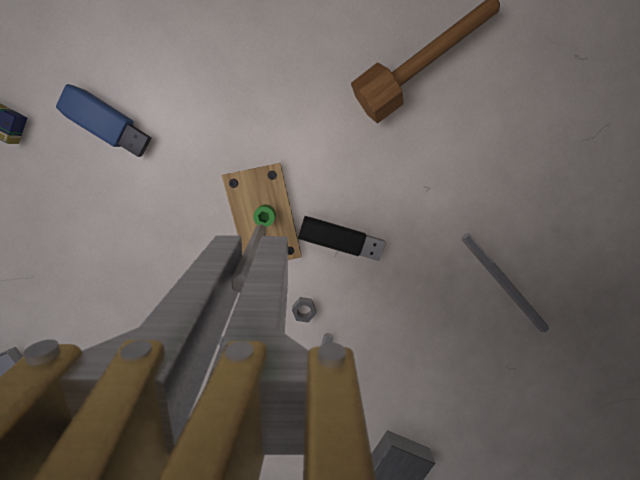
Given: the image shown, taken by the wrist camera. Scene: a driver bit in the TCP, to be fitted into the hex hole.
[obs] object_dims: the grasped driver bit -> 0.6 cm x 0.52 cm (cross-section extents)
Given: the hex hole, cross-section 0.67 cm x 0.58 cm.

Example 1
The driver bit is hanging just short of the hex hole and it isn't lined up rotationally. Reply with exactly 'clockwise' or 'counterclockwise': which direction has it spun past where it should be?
clockwise
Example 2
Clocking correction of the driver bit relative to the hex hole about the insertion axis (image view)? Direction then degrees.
CCW 13 deg
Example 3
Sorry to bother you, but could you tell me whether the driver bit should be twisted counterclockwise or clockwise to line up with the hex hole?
Counterclockwise
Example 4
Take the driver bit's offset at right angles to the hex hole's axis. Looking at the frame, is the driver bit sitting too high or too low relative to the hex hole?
Too low
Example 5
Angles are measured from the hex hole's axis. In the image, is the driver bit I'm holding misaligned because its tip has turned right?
No
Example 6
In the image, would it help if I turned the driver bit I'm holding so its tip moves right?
Yes
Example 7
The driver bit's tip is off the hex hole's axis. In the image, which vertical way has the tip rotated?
Down
